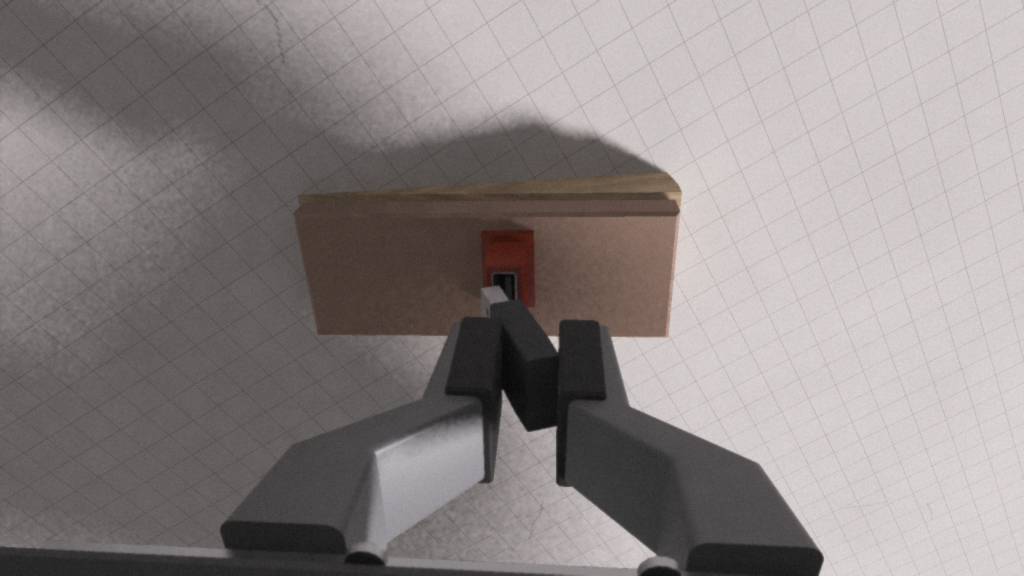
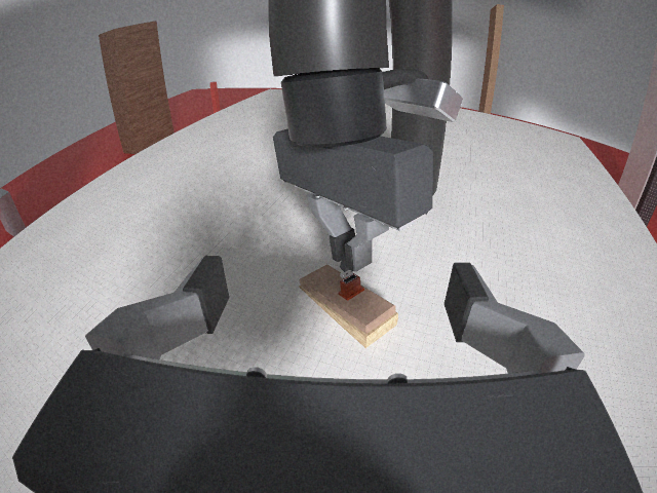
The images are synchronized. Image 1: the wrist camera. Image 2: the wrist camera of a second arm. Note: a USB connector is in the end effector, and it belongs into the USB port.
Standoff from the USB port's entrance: 3 mm

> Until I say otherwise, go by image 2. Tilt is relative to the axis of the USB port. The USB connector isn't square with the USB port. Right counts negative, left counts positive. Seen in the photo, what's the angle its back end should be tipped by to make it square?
14.7°
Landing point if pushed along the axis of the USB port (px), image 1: [491, 302]
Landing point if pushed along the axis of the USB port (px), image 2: [346, 278]
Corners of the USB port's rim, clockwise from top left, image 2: [342, 280], [353, 274], [357, 276], [346, 283]
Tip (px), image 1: [490, 309]
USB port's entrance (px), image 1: [504, 297]
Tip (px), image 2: [346, 274]
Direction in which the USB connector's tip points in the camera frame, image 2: [-0.15, 0.69, 0.71]
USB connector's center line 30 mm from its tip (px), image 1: [533, 378]
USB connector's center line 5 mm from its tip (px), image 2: [347, 271]
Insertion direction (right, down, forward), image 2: [0.11, 0.86, 0.51]
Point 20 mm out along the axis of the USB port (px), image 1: [497, 344]
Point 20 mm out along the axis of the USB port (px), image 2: [348, 260]

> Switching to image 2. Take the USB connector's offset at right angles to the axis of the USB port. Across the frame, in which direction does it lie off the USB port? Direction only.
left
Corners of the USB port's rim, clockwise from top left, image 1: [492, 273], [514, 273], [516, 320], [495, 320]
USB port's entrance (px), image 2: [350, 278]

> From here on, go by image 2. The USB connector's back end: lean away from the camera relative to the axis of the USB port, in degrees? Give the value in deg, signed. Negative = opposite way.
-15.7

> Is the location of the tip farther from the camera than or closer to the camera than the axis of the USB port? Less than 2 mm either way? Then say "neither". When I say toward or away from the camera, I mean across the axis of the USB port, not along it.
neither

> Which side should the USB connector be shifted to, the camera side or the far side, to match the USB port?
The camera side, 2 mm.
